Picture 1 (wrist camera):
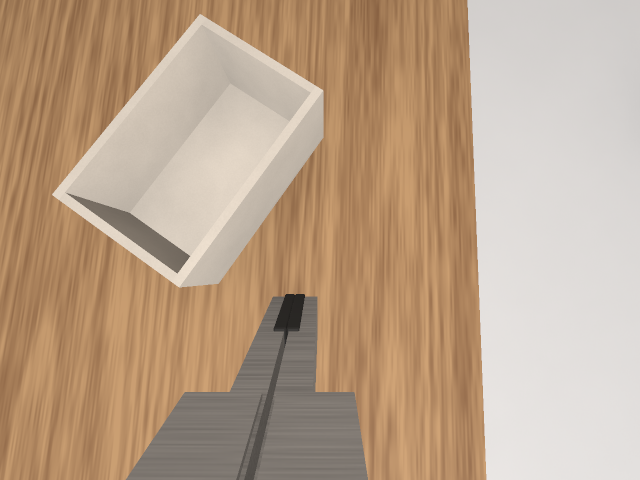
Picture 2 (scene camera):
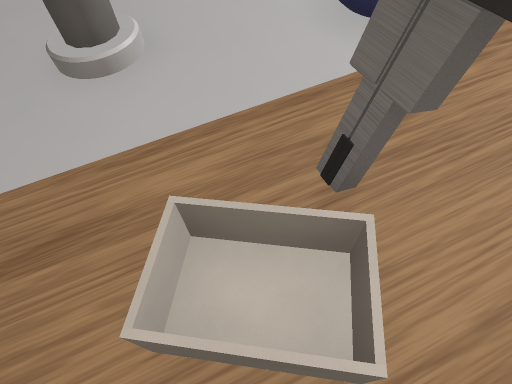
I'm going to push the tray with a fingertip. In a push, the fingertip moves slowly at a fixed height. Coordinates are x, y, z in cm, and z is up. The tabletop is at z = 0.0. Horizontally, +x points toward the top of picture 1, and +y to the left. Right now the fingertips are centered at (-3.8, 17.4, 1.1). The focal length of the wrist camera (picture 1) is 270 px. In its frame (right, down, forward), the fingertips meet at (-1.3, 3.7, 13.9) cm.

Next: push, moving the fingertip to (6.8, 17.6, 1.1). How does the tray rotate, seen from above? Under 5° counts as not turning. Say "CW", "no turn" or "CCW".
CCW

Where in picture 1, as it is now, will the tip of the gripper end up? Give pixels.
(294, 119)

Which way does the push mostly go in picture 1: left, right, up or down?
up

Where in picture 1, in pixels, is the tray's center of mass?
(213, 165)
